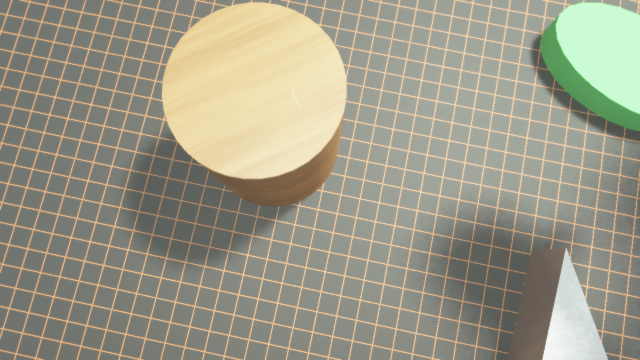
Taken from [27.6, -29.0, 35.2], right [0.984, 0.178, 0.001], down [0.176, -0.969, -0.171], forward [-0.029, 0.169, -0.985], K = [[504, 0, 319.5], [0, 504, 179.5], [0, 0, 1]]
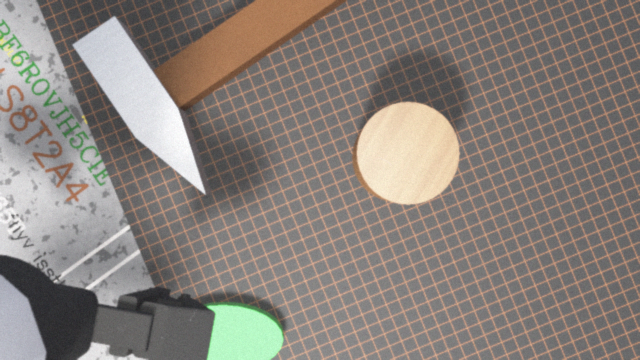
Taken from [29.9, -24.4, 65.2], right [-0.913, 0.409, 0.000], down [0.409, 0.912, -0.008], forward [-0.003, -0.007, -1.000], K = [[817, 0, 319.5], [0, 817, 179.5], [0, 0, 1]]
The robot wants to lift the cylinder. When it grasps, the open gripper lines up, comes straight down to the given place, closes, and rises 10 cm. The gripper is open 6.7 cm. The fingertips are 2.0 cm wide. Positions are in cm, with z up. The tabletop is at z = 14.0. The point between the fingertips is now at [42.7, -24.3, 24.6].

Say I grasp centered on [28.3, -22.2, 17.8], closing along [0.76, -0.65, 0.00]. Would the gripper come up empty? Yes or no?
Yes
